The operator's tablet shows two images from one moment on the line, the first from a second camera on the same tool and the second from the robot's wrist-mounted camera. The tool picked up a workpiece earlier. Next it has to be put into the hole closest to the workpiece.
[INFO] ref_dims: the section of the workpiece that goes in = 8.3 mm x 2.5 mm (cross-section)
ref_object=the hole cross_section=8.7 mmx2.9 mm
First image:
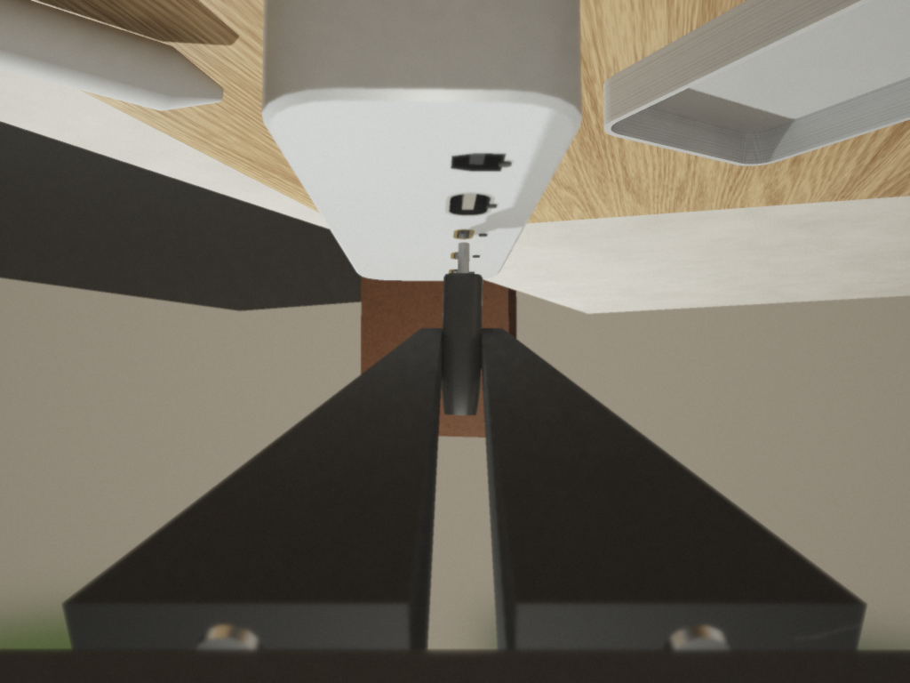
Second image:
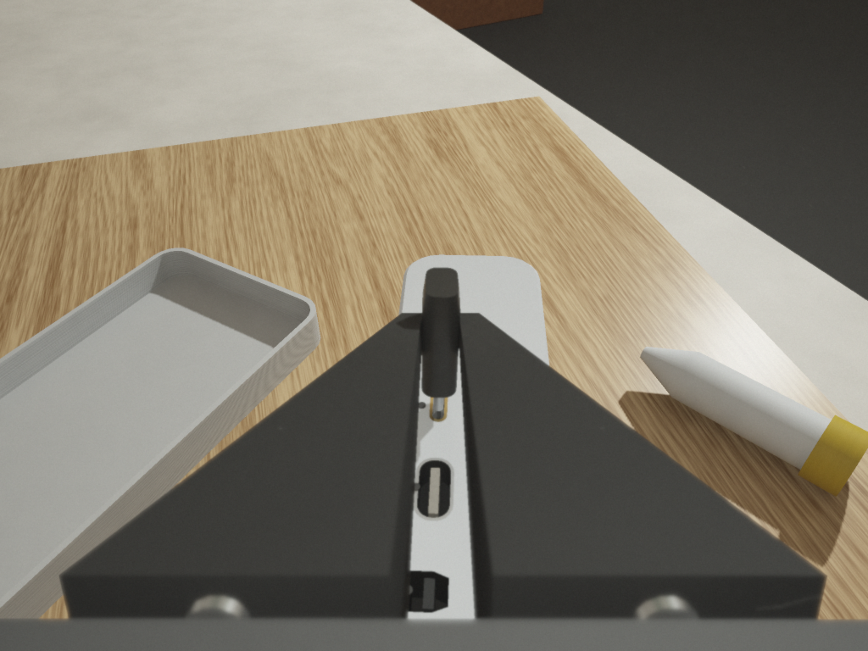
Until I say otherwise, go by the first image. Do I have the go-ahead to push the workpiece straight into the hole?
No. Roll the workpiece 2° clockwise, as seen from its tail end. Then push it straight in.
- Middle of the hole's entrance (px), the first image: (463, 234)
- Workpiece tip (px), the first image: (463, 245)
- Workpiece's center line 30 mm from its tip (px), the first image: (461, 381)
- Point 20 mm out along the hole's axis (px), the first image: (463, 324)
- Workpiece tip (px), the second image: (438, 399)
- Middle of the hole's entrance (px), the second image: (438, 406)
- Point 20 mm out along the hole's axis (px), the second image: (438, 350)
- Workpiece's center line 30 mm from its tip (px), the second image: (441, 307)
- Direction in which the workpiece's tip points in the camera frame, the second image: [-0.02, 0.76, 0.65]
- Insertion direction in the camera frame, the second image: [0.01, 0.74, 0.67]
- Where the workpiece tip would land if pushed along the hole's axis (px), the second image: (438, 406)
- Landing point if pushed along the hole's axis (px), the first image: (463, 234)
